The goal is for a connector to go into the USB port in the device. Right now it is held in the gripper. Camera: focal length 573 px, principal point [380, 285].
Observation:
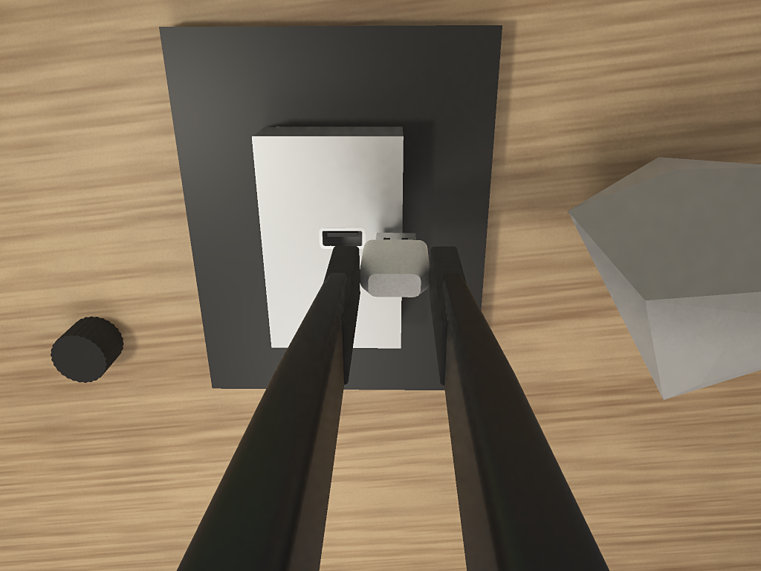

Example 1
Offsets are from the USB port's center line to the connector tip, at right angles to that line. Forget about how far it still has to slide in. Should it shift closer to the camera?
No
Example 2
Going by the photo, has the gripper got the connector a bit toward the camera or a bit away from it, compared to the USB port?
A bit toward the camera, 3.1 mm.
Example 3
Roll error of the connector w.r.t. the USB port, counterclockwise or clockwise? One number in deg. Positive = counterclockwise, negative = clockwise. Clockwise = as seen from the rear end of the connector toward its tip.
0
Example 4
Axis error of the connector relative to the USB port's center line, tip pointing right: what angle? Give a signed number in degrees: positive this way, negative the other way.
1
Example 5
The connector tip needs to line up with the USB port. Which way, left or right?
Left
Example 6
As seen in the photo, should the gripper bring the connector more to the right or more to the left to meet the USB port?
It should bring it more to the left.
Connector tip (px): [395, 239]
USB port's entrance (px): [342, 238]
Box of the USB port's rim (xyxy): [322, 230, 362, 246]
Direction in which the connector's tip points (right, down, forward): [0.04, -0.41, 0.91]
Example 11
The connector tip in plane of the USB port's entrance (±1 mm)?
No
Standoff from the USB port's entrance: 3.9 mm
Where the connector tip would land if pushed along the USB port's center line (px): [395, 235]
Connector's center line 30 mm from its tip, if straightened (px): [396, 278]
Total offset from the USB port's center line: 16.8 mm
